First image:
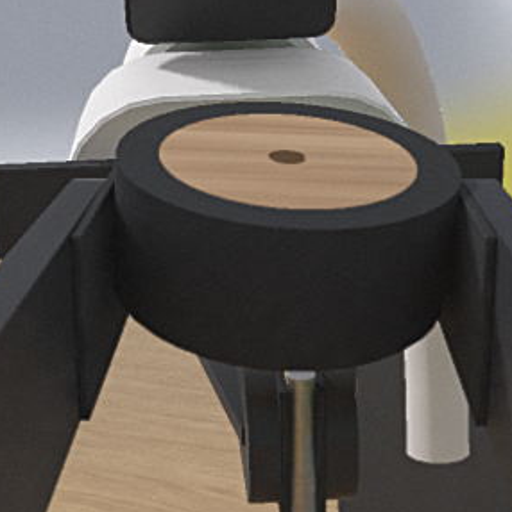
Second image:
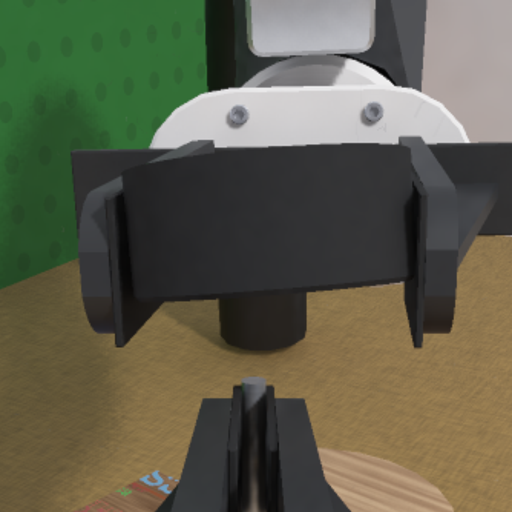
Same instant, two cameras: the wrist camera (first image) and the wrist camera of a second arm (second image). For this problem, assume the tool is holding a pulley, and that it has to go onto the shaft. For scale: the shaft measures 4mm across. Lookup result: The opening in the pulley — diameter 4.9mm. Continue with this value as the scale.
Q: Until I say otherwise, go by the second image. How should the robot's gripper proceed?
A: Tilt the pulley's back end 5° right and 10° to the near side, pivoting on its leading end. Shift the pulley 3.3 mm left and 2.9 mm to the near side. Then slide it straight on.
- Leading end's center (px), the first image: x=276, y=288
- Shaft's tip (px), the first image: x=301, y=374
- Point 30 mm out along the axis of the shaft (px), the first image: x=297, y=163
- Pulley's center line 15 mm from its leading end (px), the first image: x=285, y=185
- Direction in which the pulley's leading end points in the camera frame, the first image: [-0.05, 0.91, 0.42]
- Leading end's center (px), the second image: x=275, y=290
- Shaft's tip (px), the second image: x=253, y=380
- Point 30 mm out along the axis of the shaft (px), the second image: x=253, y=183
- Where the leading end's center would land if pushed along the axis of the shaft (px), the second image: x=274, y=374
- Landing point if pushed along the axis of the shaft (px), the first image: x=279, y=383
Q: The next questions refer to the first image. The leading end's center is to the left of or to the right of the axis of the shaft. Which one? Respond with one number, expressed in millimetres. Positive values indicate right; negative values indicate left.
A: -3.0
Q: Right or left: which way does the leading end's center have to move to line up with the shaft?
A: Right
